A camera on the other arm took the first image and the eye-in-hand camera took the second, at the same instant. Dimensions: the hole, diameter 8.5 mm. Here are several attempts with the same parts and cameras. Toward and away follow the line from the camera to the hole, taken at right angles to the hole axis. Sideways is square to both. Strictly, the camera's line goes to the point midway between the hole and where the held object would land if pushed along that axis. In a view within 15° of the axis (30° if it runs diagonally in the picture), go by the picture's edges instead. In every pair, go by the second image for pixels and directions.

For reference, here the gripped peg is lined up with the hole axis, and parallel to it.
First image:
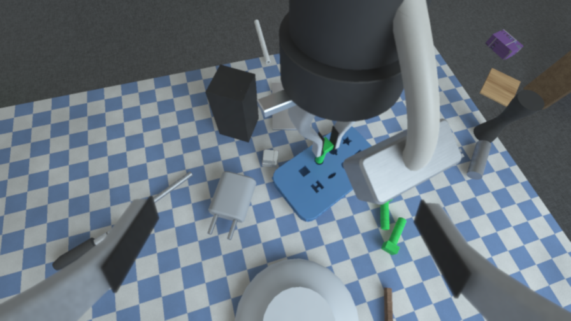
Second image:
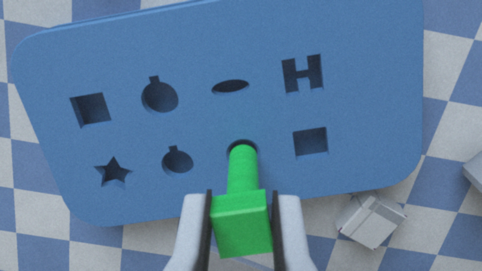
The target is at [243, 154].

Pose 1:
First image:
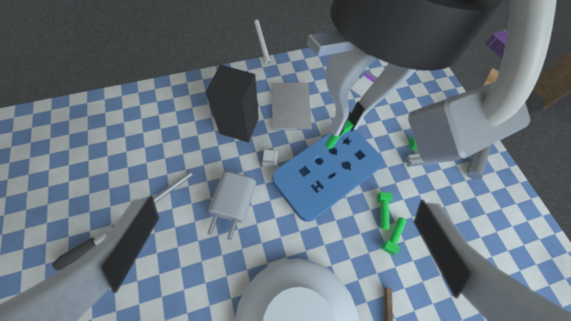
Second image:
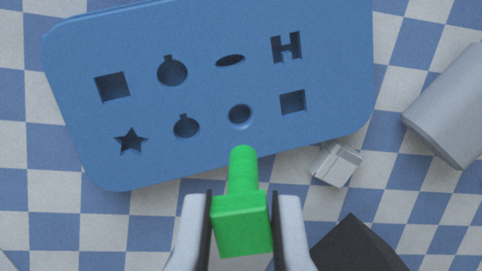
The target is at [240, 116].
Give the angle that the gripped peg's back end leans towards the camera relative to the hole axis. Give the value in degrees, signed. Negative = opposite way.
5
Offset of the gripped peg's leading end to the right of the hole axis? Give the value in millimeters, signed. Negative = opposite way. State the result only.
-4.8
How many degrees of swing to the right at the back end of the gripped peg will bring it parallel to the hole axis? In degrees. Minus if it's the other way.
11
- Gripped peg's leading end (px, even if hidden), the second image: [243, 156]

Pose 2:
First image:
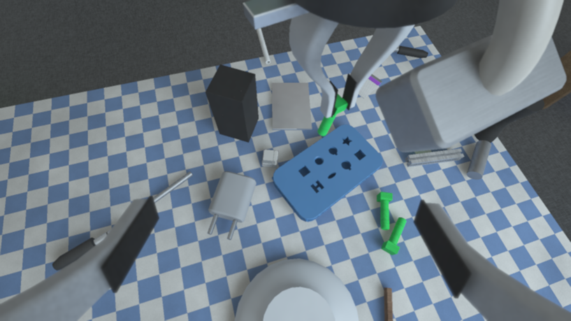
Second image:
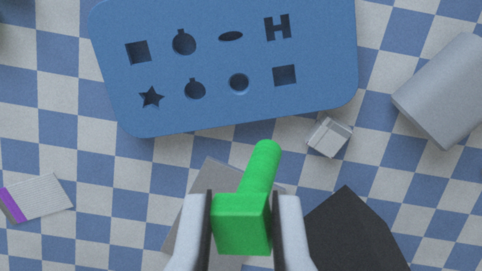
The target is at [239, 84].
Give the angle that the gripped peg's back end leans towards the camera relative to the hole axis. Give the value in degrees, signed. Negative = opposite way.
-4
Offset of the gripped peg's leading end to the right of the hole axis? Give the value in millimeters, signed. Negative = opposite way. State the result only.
9.4
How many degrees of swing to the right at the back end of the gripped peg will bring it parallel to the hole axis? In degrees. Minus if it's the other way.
13
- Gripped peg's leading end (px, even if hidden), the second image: [268, 150]

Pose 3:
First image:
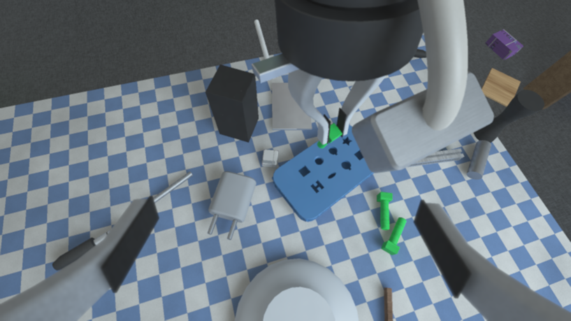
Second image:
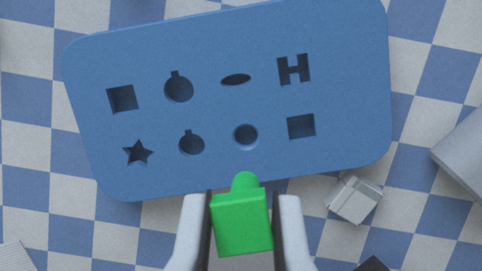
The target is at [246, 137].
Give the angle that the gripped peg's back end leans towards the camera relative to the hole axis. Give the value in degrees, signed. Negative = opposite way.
12
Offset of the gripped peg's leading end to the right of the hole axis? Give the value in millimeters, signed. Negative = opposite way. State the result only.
-0.1
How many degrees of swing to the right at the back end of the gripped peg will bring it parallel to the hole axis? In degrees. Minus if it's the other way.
2
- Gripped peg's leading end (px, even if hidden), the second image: [246, 183]
